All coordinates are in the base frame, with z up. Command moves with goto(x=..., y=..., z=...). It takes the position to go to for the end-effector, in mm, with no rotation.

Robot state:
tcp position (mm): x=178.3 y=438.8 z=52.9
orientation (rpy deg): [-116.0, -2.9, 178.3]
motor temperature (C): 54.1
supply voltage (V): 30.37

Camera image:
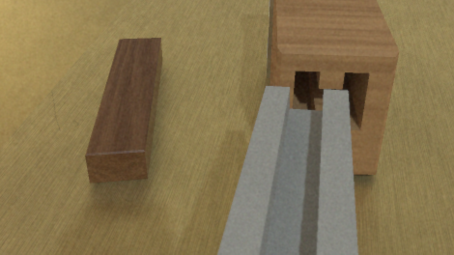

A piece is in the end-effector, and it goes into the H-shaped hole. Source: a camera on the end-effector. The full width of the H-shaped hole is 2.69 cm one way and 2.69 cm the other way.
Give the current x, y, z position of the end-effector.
x=178.3 y=438.8 z=52.9
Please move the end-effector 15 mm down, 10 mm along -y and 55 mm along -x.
goto(x=123.3, y=428.8, z=37.9)
